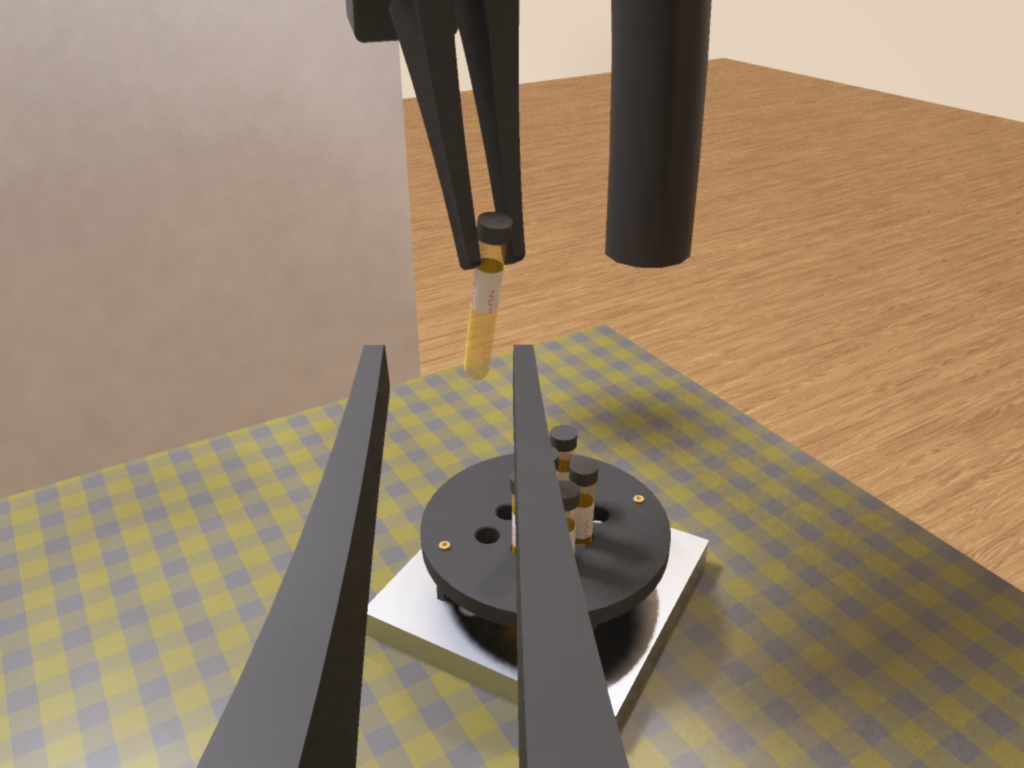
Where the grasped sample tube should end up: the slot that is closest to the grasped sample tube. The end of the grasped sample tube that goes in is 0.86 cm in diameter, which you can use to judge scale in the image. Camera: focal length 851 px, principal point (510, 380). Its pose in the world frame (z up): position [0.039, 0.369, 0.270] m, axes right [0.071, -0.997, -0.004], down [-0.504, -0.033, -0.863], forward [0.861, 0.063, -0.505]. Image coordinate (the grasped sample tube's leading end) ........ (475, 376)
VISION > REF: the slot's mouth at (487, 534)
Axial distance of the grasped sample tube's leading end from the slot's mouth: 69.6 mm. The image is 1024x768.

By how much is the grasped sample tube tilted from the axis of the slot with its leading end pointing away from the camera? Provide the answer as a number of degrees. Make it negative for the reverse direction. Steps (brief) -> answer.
If it were straight, the grasped sample tube would be seen about 60° from end-on
It's seen about 51° from end-on
Its rear end leans 60 - 51 = 9° toward the camera, so its leading end points away from the camera
Answer: 9
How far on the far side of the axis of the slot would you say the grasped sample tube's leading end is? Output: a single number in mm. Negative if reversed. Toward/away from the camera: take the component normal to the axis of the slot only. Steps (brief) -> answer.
Leading end at (475, 376), slot at (487, 534)
Gap along the axis ≈ 69.6 mm
Pushed straight in, it lands at (479, 536)
Its miss has a component of 1.1 px toward the camera
Scale that way ≈ 1.75 px/mm
Offset = 1.1 / 1.75 = 0.6 mm
Answer: -0.6
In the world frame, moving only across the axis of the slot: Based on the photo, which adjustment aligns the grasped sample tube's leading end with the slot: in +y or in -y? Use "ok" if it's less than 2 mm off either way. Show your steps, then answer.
Move right ≈ 3.0 mm, along [0.11, -0.99, 0.00]
Move away from the camera ≈ 0.7 mm, along [0.99, 0.11, 0.00]
y: 3.0 × -0.99 + 0.7 × 0.11 = -2.9 mm
Answer: -y
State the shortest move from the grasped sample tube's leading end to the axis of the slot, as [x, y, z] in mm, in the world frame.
[1.0, -2.9, 0.0]
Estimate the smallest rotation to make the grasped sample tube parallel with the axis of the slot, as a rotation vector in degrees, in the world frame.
[-8, 8, 0]
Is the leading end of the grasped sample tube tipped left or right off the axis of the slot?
left
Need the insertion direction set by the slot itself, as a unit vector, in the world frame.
[0.00, 0.00, -1.00]
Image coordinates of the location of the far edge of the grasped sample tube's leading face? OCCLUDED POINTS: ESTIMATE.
(475, 372)
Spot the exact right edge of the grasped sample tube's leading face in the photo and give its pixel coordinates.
(481, 377)
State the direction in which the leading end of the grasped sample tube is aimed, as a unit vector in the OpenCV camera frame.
[-0.12, 0.77, 0.63]
